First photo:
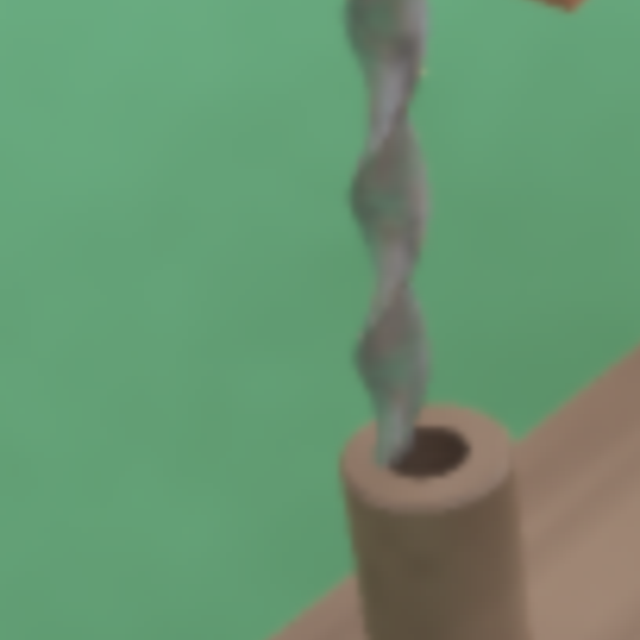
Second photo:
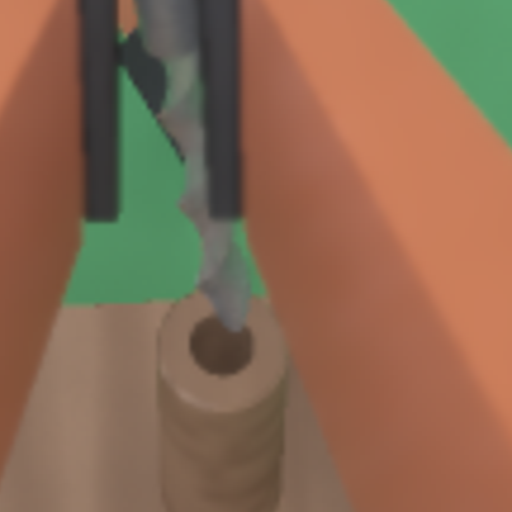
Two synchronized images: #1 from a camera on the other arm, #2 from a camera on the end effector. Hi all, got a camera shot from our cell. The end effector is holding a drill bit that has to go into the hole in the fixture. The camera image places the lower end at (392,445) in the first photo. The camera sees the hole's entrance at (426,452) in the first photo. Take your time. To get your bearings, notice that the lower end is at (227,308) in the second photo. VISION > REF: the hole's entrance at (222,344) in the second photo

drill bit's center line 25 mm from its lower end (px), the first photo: (386,75)
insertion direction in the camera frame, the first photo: [0.00, 0.78, 0.63]
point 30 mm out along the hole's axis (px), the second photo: (224,110)
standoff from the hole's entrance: 1.6 mm
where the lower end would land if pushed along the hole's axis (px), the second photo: (227,319)
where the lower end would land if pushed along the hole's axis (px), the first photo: (395,466)

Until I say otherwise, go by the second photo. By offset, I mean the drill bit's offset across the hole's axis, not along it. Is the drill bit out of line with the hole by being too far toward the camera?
No

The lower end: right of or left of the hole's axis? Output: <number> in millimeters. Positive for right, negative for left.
+0.4

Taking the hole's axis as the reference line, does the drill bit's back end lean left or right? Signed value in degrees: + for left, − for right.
+6

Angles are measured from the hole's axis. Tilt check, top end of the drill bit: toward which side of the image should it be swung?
Right

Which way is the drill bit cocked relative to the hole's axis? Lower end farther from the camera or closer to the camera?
farther

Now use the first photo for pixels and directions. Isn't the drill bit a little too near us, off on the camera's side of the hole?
Yes
